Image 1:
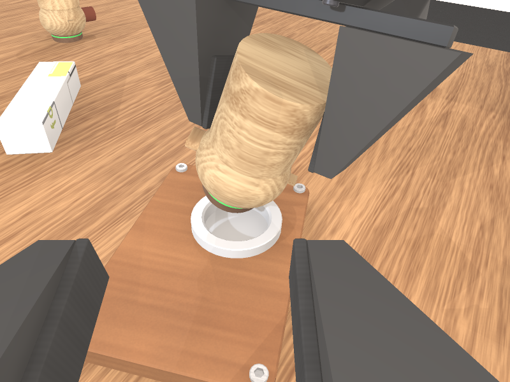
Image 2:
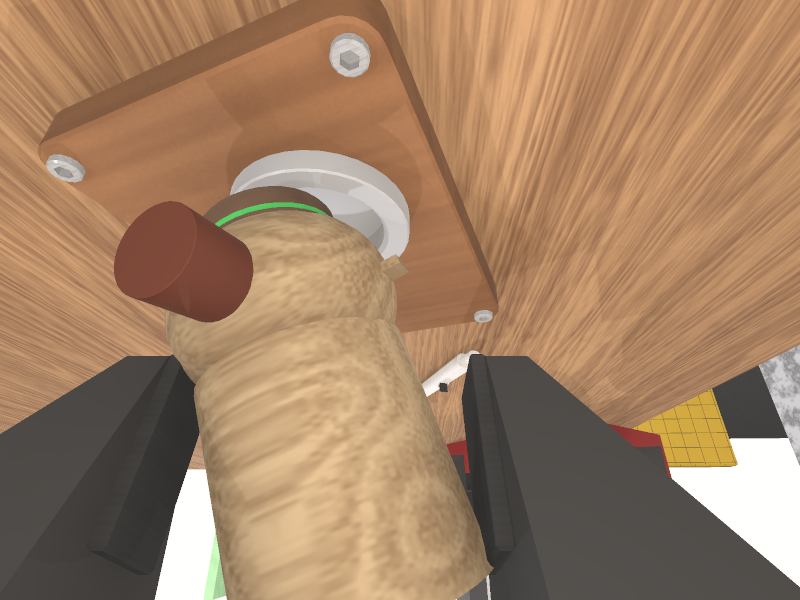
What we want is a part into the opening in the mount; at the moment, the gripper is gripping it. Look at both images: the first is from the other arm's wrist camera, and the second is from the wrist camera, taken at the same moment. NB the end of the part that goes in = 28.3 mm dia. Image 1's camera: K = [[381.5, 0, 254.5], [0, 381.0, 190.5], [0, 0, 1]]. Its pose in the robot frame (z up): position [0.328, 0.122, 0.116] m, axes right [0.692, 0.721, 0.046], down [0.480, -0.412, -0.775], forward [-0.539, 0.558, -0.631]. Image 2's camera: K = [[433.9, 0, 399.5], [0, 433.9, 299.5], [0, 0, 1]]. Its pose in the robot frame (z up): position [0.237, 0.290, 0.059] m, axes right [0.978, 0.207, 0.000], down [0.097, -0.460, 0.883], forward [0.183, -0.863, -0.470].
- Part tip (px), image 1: (231, 188)
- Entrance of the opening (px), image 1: (236, 215)
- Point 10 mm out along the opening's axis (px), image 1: (237, 198)
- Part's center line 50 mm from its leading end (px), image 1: (269, 109)
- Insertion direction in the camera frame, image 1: [-0.05, 0.77, 0.63]
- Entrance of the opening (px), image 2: (320, 235)
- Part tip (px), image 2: (266, 233)
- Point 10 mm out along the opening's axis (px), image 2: (316, 272)
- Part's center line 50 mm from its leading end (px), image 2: (336, 477)
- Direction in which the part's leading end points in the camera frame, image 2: [-0.35, -0.83, 0.42]
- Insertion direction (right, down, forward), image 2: [0.00, -0.88, 0.47]
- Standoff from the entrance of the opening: 5.8 mm
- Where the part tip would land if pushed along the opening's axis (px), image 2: (270, 212)
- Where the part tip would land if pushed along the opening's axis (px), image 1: (231, 198)

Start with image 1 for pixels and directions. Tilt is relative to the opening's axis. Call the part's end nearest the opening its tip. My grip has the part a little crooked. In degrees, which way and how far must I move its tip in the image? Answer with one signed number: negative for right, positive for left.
-16°

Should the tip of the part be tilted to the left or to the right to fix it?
The tip should be tilted to the right.

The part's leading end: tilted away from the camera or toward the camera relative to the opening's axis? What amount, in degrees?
Away, 13 degrees

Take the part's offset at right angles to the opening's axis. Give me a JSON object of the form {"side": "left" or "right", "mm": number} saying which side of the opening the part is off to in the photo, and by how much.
{"side": "left", "mm": 2.6}

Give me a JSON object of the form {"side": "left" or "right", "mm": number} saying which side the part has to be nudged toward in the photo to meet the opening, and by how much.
{"side": "right", "mm": 2.6}

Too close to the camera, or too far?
Too far.

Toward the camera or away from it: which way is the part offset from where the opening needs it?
Away
